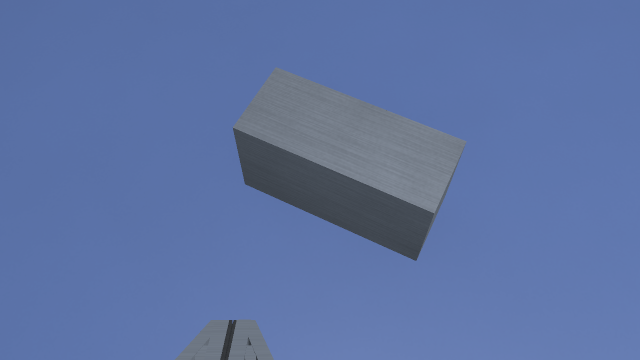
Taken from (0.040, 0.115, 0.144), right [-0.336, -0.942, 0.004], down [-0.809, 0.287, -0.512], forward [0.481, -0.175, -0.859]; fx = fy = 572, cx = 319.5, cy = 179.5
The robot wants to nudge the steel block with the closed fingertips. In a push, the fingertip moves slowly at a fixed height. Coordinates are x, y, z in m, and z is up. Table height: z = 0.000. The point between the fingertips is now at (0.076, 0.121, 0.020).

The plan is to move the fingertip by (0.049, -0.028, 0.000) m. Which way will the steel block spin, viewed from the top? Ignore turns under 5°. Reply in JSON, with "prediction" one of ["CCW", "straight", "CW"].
{"prediction": "CW"}

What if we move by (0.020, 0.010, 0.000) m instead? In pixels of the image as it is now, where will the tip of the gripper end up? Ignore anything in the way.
(169, 277)

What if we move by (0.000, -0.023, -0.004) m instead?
(333, 315)
